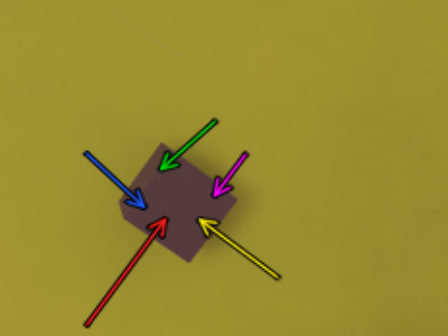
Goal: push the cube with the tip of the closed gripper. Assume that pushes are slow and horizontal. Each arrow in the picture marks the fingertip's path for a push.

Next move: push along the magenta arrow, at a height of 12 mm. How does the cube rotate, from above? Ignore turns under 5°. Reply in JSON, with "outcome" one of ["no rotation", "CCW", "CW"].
{"outcome": "CW"}

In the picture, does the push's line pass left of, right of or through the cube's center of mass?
Right of it

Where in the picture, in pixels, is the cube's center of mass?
(175, 200)

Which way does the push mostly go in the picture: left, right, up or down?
down

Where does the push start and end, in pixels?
From (245, 154) to (214, 195)
